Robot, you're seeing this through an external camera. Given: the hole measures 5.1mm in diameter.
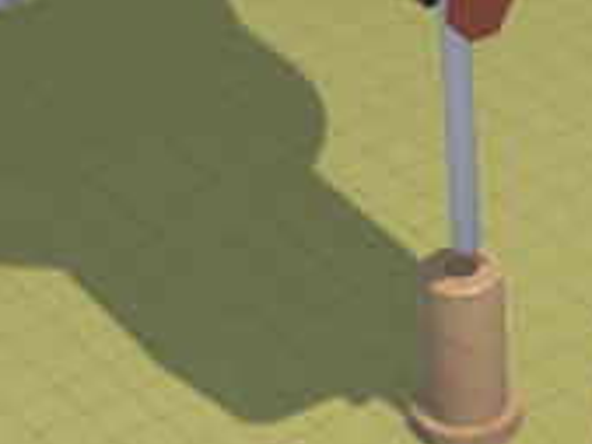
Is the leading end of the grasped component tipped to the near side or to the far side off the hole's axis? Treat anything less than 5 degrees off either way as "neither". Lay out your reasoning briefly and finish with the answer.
If it were straight, the grasped component would be seen about 56° from end-on
It's seen about 58° from end-on
Its upper end leans 58 - 56 = 2° to the far side, so its leading end points to the near side
=> neither

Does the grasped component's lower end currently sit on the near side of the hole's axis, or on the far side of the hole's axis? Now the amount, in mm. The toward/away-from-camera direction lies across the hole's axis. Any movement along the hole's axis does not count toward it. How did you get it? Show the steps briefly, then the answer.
Leading end at (466, 251), hole at (459, 267)
Gap along the axis ≈ 1.1 mm
Pushed straight in, it lands at (467, 258)
Its miss has a component of 9.5 px to the far side
Scale that way ≈ 3.94 px/mm
Offset = 9.5 / 3.94 = 2.4 mm
=> far side, 2.4 mm
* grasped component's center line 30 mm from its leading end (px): (456, 66)
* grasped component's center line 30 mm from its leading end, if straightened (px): (458, 70)
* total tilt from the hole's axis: 2 degrees
